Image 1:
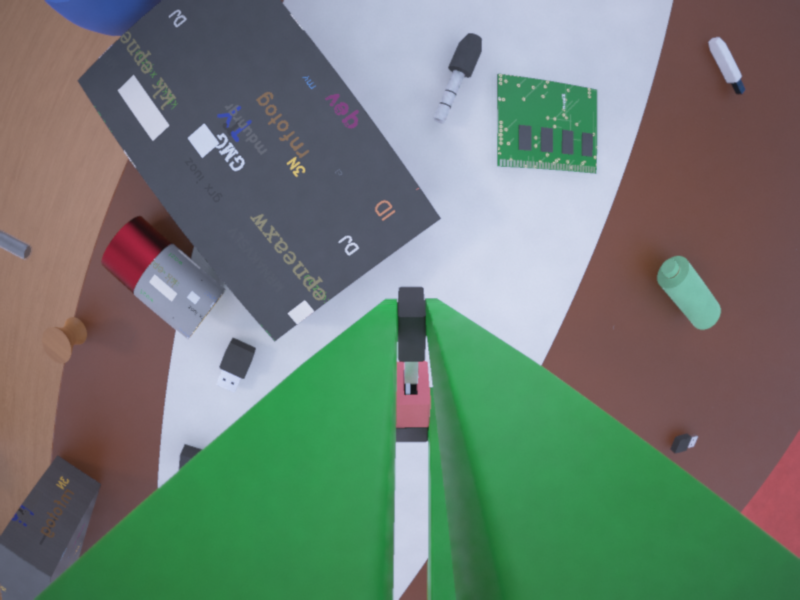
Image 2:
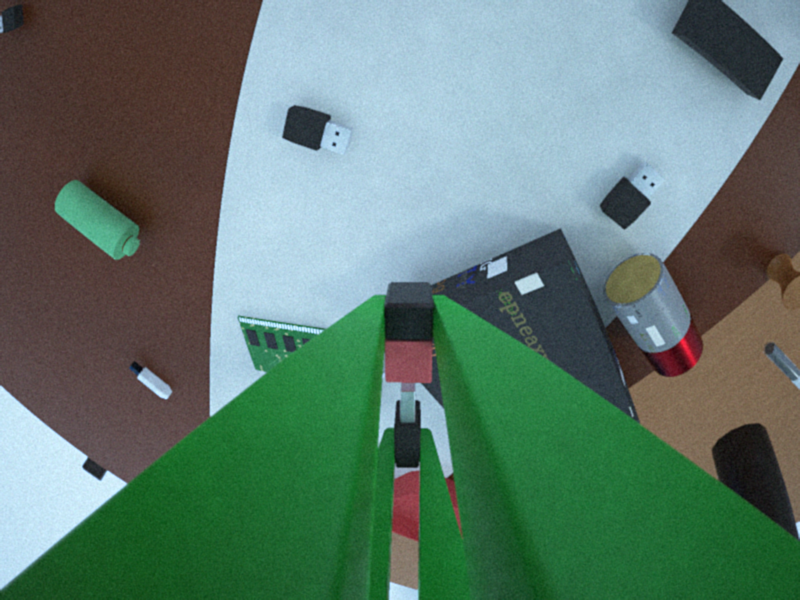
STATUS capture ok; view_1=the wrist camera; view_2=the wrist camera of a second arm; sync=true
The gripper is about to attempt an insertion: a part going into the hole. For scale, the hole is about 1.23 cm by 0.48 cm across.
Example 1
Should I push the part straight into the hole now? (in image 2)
Yes. It's lined up and straight, so guide it straight in.

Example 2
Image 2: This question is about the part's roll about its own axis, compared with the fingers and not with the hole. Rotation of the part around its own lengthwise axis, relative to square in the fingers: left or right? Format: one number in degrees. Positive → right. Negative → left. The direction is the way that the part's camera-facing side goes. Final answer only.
0

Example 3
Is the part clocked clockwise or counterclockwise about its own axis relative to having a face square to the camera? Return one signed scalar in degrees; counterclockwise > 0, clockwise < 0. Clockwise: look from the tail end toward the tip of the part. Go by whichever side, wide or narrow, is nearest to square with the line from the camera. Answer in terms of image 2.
1
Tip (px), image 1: (411, 371)
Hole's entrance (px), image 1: (410, 381)
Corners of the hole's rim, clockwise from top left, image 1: (403, 369), (416, 369), (417, 395), (403, 395)
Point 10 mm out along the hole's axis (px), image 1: (410, 362)
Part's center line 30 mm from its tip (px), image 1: (411, 301)
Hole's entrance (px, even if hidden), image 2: (408, 365)
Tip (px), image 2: (408, 381)
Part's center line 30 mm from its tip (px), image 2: (407, 453)
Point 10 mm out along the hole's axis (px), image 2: (408, 392)
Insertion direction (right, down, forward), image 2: [0.00, -0.94, -0.34]
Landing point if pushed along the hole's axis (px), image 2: (408, 365)
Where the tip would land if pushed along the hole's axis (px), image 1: (410, 382)
